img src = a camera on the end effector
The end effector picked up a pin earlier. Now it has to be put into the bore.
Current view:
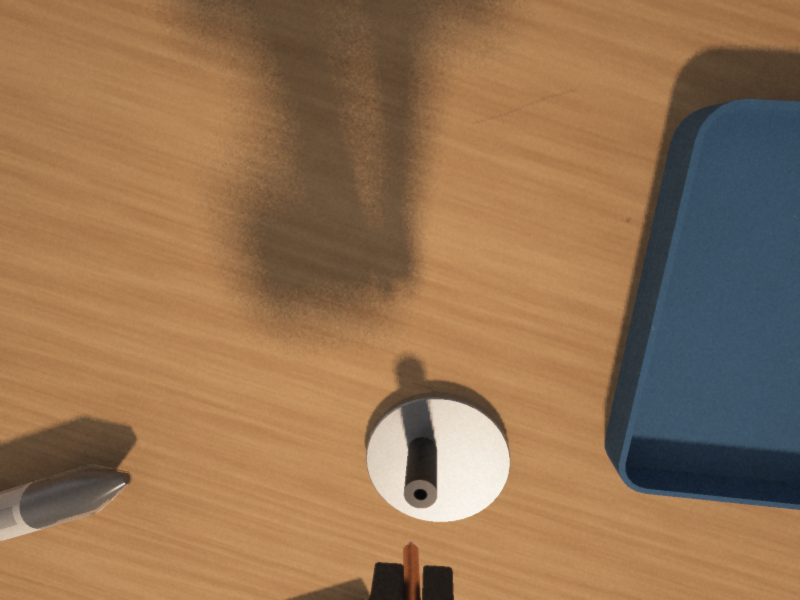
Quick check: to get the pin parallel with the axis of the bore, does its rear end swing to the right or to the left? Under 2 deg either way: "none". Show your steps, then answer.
Tip at (410, 543)
20 mm back along its center line: (411, 596)
If it were straight, that would be at (407, 596)
The difference has a component of 4.9 px to the right
At about 3.44 px/mm, that's 4.9 / 3.44 = 1.4 mm
Its rear end leans asin(1.4 / 20) = 4° that way, so its tip points to the left
Answer: Left

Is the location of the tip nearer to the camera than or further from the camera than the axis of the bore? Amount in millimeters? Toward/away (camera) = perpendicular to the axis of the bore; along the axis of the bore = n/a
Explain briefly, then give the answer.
Tip at (410, 543), bore at (420, 494)
Gap along the axis ≈ 26.6 mm
Pushed straight in, it lands at (414, 489)
Its miss has a component of 4.4 px nearer to the camera
Scale that way ≈ 2.17 px/mm
Offset = 4.4 / 2.17 = 2.0 mm
Answer: 2.0 mm nearer

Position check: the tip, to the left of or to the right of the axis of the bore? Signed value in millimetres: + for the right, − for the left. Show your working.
Tip at (410, 543), bore at (420, 494)
Gap along the axis ≈ 26.6 mm
Pushed straight in, it lands at (414, 489)
Its miss has a component of 6.6 px to the left
Scale that way ≈ 2.58 px/mm
Offset = 6.6 / 2.58 = 2.6 mm
Answer: -2.6
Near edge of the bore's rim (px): (420, 488)
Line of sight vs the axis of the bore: 39 deg
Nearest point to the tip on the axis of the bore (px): (418, 548)
